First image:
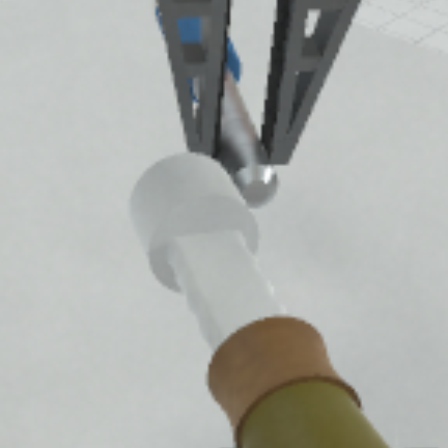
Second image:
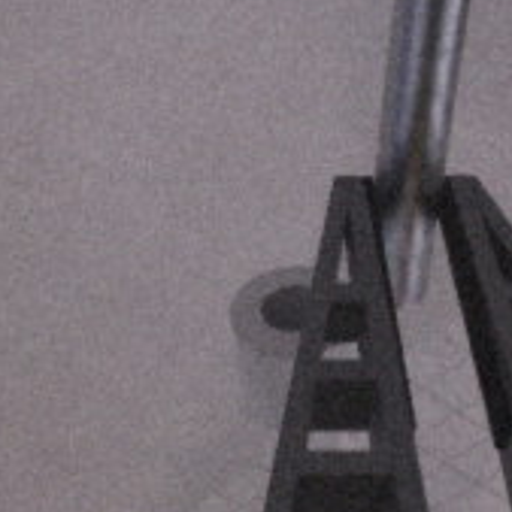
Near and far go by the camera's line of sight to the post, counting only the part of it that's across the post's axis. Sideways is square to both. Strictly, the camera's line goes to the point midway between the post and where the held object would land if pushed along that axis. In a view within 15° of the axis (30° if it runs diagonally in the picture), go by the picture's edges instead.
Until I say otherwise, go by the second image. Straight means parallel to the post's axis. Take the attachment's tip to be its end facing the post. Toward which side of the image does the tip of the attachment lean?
Left
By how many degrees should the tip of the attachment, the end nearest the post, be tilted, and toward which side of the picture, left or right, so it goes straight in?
7° to the right
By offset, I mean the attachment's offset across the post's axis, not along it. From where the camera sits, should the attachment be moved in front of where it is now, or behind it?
behind
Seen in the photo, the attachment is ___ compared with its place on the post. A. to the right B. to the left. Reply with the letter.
B
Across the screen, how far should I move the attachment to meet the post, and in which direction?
12.0 mm to the right
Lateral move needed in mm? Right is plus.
12.0 mm
